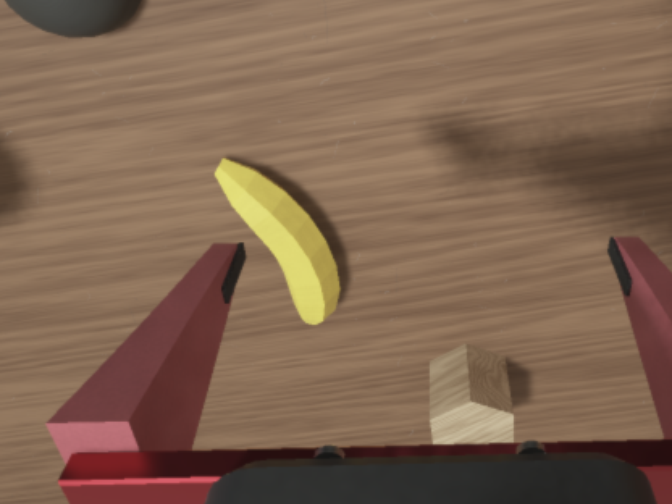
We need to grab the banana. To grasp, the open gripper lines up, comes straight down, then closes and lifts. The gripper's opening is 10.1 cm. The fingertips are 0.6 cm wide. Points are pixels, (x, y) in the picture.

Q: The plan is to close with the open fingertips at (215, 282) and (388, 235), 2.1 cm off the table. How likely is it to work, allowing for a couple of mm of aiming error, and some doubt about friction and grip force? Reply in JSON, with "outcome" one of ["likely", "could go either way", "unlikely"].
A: {"outcome": "could go either way"}
